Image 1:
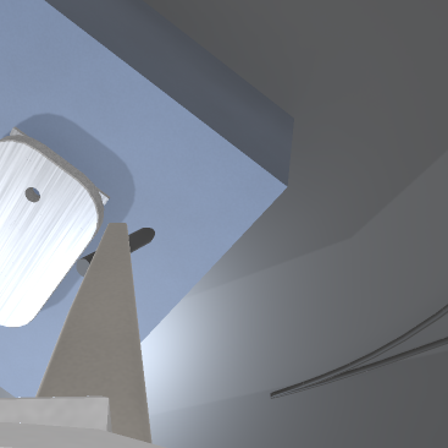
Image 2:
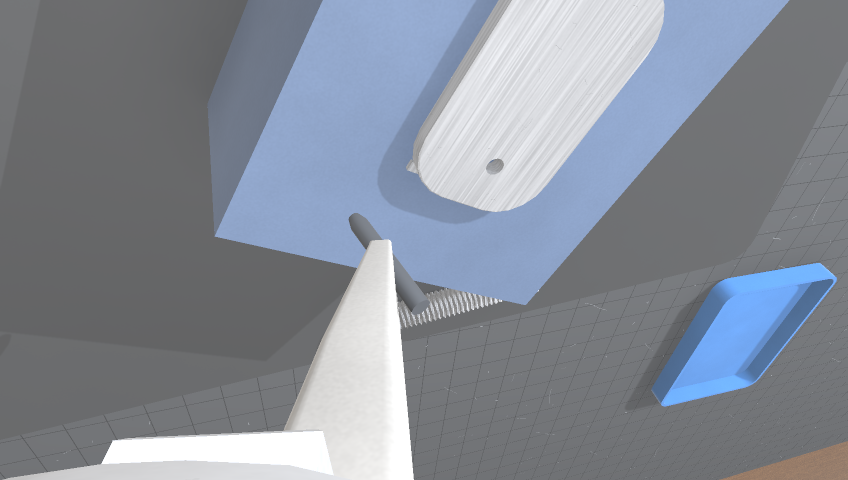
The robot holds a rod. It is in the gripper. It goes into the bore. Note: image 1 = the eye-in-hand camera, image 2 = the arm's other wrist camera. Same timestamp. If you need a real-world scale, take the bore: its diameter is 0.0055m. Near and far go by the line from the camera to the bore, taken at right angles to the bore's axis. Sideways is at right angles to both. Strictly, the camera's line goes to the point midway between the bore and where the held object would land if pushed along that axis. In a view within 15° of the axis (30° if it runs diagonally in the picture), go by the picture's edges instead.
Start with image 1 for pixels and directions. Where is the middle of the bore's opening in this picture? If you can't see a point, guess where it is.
(32, 194)
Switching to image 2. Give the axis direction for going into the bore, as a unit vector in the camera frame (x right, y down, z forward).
[-0.29, -0.65, 0.70]
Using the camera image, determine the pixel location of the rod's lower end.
(353, 217)
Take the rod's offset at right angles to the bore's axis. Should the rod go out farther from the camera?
Yes
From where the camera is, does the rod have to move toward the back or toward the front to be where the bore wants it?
back
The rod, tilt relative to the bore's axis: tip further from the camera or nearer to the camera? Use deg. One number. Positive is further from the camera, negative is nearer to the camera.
-13
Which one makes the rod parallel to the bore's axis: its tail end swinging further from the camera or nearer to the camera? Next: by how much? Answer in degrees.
13° nearer
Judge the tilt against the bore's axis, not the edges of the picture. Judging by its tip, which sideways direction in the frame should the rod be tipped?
Right
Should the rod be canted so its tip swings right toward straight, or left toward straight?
Right
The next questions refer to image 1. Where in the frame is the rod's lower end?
(150, 232)
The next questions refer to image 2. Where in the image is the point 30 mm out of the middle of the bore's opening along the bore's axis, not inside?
(539, 233)
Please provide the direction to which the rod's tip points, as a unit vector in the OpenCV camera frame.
[-0.54, -0.66, 0.52]
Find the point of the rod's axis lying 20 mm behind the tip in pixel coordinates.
(393, 271)
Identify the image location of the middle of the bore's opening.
(495, 166)
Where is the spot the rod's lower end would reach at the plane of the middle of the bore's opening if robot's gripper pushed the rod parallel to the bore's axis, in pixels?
(345, 191)
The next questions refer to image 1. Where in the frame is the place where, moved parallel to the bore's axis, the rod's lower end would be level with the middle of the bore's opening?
(159, 216)
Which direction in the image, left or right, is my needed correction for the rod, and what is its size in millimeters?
Left, 35.3 mm
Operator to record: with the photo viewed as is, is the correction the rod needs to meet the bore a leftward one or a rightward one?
Leftward
